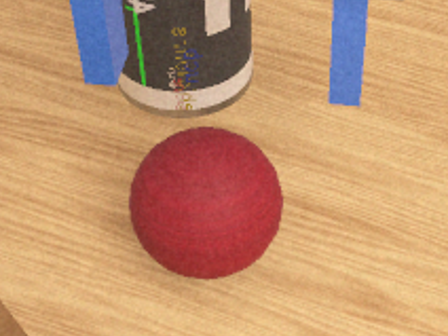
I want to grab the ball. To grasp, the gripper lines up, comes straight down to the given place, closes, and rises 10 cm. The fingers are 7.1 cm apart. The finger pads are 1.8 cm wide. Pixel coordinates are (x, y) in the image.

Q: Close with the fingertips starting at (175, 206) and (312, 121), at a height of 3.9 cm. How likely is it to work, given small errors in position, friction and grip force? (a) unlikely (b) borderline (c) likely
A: a
